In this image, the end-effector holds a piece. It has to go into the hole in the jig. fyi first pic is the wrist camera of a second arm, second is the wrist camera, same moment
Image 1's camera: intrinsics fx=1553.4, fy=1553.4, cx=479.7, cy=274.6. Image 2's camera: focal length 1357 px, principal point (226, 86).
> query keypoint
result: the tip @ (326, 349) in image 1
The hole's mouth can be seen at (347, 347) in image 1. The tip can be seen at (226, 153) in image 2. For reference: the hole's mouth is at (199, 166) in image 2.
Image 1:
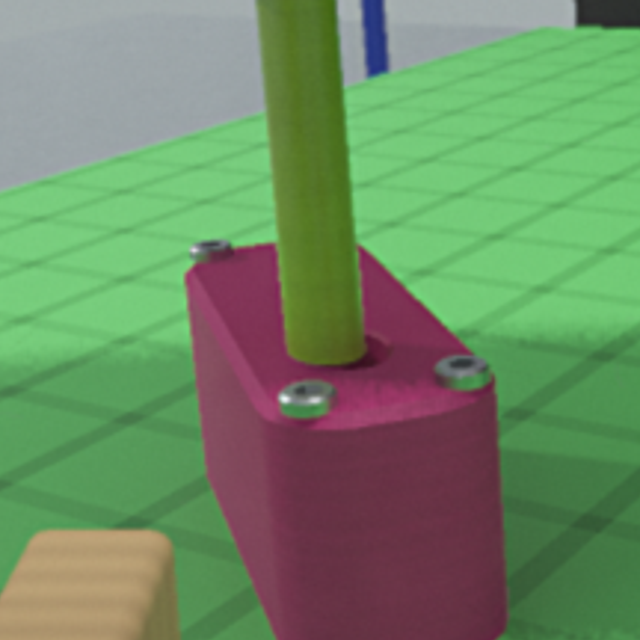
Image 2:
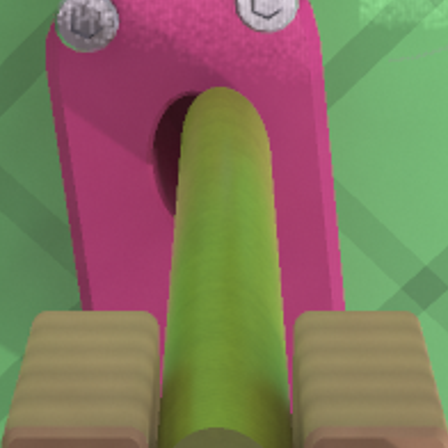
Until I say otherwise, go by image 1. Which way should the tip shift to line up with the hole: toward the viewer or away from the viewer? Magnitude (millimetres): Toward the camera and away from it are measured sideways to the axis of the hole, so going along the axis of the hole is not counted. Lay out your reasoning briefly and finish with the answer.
Image 1: tip at (326, 349), hole at (347, 347)
Image 2: tip at (226, 153), hole at (199, 166)
Let g be the gap along the axis, d the offset away from image 1's camera, and s the offset to the right in image 1
s ≈ -2.8 mm
In image 1 it looks 0.0 mm out along the axis: 0.94 g + 0.34 d = 0.0
In image 2 it looks -1.6 mm out along the axis: 0.32 g + 0.94 d - 0.07 s = -1.6
Solving: g = 0.8 mm, d = -2.2 mm
So: away, 2.2 mm
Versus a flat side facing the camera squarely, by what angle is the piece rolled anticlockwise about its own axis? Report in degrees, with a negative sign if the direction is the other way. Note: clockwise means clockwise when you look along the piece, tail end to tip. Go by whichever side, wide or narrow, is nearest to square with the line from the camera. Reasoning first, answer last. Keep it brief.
Across its tip, its midline runs from (289, 354) to (361, 343)
Square to the camera, that would run from (288, 352) to (363, 345)
So it's rolled about 13° anticlockwise
So: 13
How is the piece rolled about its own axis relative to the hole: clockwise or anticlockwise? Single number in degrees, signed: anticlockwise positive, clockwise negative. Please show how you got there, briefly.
Across its tip, its midline runs from (289, 354) to (361, 343)
Matched to the hole, that would run from (289, 354) to (362, 344)
So it's rolled about 2° anticlockwise
So: 2
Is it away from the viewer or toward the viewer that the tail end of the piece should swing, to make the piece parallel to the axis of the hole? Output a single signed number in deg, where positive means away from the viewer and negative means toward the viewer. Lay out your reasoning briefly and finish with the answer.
If it were straight, the piece would be seen about 70° from end-on
It's seen about 75° from end-on
Its tail end leans 75 - 70 = 5° away from the viewer, so its tip points toward the viewer
So: -5
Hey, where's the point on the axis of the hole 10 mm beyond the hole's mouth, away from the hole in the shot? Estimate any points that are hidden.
(341, 274)
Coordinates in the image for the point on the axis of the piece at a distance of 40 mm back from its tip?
(299, 39)
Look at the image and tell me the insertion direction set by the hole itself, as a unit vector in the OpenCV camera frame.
[0.05, 0.95, 0.30]
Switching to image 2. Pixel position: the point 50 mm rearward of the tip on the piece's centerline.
(226, 410)
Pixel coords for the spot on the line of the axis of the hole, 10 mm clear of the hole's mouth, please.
(198, 197)
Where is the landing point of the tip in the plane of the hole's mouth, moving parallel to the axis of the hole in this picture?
(226, 151)
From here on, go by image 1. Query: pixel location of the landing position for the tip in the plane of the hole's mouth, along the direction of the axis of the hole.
(326, 354)
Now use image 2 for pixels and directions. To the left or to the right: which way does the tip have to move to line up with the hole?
left
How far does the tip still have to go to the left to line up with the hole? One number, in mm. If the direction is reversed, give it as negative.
3.0
